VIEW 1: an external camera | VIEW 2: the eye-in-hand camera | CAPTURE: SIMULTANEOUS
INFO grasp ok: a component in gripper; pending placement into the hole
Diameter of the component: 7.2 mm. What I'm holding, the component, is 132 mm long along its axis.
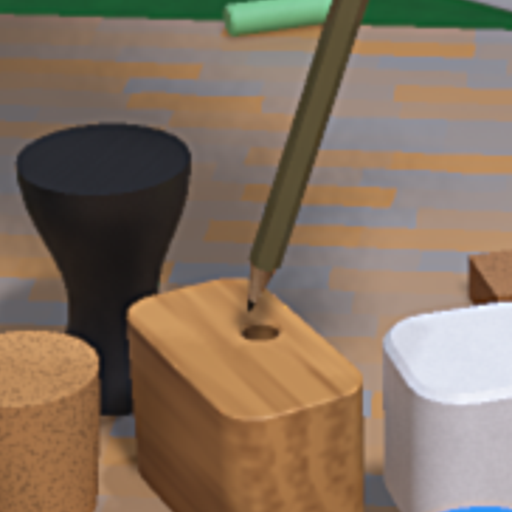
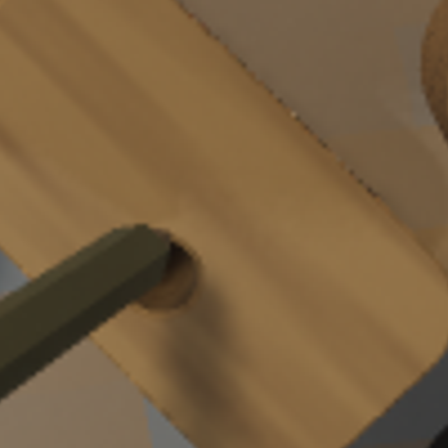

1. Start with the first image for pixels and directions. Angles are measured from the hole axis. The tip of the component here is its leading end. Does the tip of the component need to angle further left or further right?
Further right

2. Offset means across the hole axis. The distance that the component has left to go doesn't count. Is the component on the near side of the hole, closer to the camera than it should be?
Yes

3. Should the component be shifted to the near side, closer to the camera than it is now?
No

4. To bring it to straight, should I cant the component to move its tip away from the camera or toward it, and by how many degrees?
Tip toward the camera, 5.2°

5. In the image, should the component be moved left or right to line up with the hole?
Right

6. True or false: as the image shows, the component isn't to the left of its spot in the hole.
False

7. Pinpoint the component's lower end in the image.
(248, 311)

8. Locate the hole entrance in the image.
(260, 330)

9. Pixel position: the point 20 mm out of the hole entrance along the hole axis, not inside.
(257, 250)

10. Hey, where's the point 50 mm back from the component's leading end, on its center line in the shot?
(312, 116)

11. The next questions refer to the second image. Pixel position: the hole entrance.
(159, 276)

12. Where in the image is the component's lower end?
(168, 234)

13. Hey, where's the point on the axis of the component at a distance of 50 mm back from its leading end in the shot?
(29, 328)

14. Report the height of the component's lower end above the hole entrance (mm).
8.1 mm

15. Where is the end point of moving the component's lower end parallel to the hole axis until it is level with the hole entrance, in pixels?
(163, 221)

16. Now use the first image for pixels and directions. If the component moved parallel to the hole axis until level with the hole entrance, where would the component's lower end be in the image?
(250, 343)

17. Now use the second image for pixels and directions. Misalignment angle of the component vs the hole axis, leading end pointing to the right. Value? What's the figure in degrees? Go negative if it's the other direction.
+17.9

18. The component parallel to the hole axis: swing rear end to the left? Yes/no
No
